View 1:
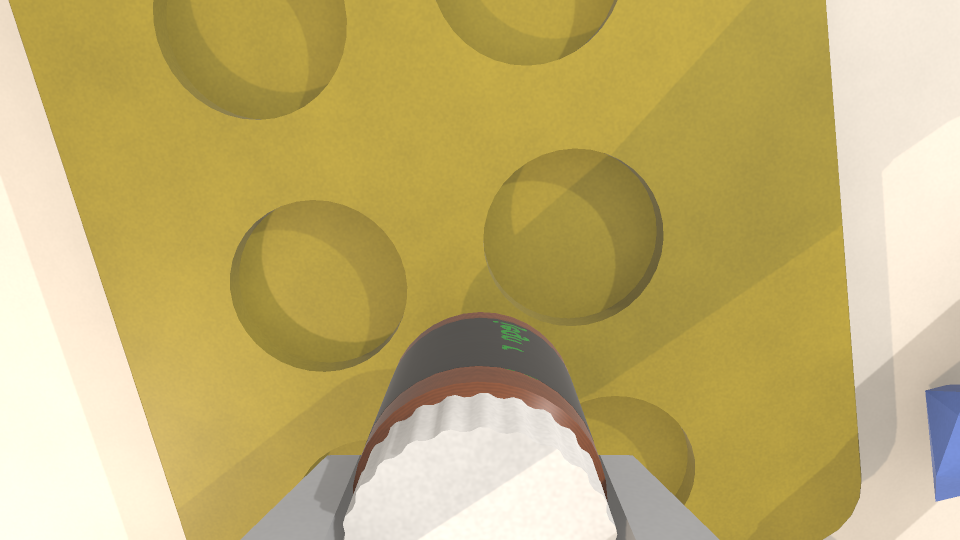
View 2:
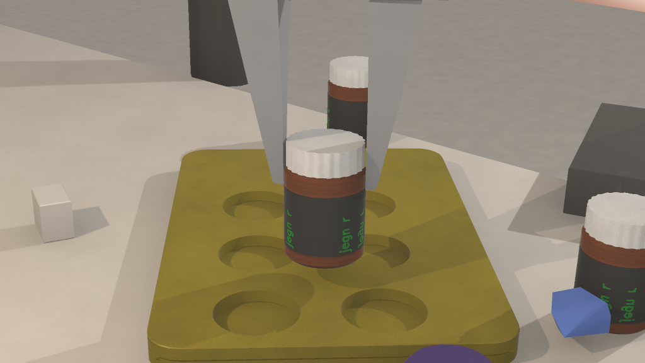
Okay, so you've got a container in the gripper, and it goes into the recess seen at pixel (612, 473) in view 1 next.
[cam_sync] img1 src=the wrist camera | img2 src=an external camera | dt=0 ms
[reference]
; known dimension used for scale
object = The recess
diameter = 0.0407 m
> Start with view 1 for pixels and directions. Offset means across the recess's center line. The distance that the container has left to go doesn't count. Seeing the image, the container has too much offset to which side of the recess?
The left
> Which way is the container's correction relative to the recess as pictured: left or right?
Right
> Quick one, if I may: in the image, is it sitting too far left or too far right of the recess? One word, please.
left
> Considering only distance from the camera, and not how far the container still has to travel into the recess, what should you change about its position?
Move it farther from the camera
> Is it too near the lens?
Yes
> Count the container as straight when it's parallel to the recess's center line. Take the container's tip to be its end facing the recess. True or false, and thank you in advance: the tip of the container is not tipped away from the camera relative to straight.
False
